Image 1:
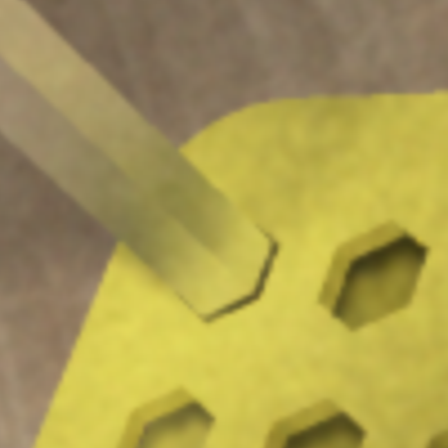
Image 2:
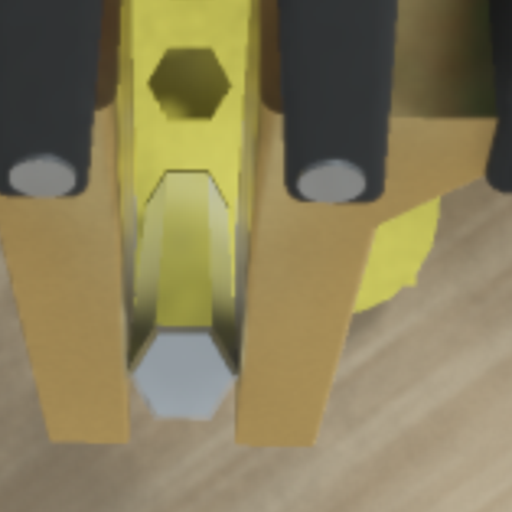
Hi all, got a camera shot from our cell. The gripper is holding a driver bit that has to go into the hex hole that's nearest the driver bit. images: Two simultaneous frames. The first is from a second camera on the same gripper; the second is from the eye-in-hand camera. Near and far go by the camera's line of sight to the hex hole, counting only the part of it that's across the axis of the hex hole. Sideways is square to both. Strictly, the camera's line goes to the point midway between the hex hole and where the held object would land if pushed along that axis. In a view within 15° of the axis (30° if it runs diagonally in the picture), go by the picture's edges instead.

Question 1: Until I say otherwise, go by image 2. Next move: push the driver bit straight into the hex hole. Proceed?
Yes. It's lined up and straight, so slide it straight in.
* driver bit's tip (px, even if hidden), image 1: (226, 269)
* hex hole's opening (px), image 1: (227, 270)
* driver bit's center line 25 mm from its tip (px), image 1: (48, 102)
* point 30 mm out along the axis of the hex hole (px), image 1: (10, 67)
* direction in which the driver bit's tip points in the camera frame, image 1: [0.64, 0.59, 0.49]
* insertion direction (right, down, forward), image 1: [0.64, 0.59, 0.49]
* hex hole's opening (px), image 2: (186, 205)
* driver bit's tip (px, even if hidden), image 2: (186, 206)
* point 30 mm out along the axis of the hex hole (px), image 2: (185, 266)
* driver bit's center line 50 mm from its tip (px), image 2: (184, 316)
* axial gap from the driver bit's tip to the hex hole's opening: 0 mm
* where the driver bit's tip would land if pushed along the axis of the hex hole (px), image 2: (186, 205)
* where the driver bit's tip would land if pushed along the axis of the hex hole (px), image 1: (227, 270)
